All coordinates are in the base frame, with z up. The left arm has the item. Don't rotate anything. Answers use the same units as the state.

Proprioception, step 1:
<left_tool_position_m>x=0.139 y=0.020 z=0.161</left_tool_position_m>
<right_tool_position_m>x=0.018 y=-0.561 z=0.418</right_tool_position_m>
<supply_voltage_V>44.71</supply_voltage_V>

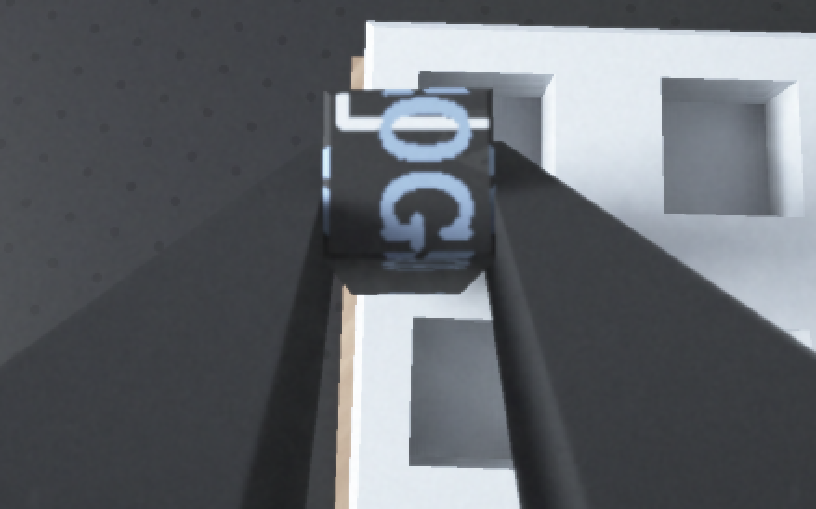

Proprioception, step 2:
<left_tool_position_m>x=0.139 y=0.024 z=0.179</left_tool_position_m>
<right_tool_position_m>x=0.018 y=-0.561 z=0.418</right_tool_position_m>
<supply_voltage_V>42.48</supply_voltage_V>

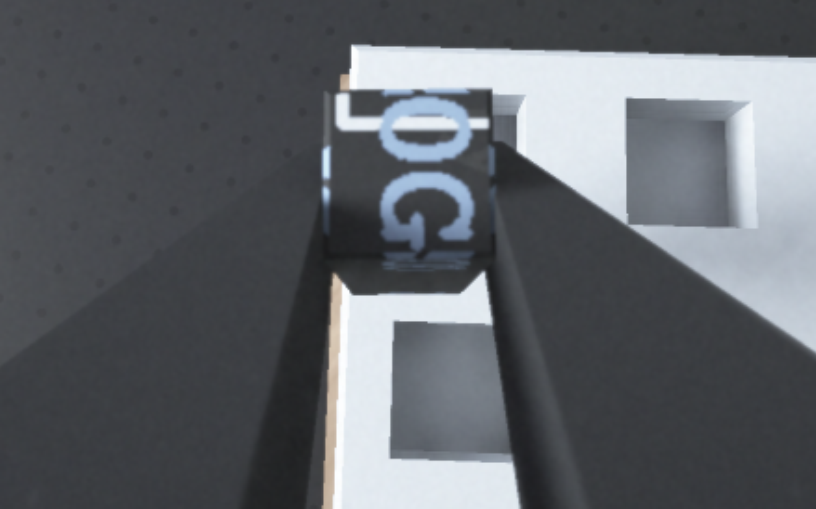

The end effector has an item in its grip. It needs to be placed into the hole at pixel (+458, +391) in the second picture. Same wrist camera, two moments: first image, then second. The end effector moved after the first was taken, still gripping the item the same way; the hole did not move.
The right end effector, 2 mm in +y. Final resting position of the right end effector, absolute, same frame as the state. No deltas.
x=0.018 y=-0.559 z=0.418
